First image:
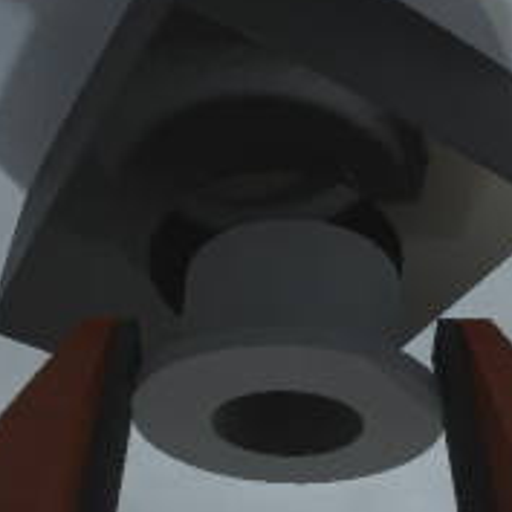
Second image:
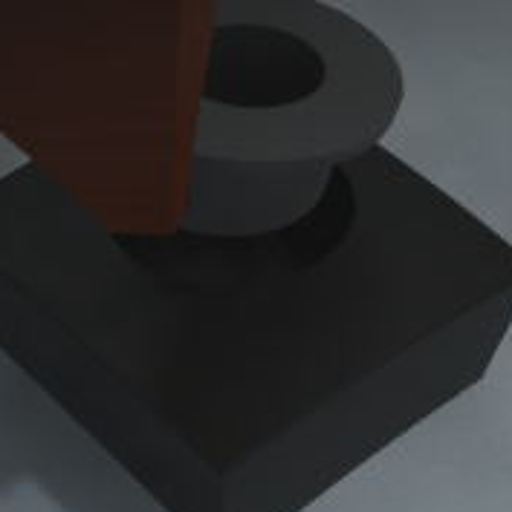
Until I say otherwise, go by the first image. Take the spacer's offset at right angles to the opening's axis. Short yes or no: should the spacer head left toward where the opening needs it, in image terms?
Yes

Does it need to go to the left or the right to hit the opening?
left

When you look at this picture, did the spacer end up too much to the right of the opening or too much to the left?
right

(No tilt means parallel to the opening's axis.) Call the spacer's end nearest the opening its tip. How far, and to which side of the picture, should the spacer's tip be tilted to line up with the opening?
1.9° to the left

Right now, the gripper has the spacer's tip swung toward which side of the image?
Right

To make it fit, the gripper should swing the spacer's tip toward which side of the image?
Left

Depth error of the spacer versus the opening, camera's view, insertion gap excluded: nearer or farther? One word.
nearer

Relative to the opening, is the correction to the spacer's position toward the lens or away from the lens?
Away from the lens

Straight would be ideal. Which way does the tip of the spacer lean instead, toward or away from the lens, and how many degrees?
Toward the lens, 7.3°

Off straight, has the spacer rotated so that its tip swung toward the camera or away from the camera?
Toward the camera

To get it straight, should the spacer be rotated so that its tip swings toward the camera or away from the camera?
Away from the camera
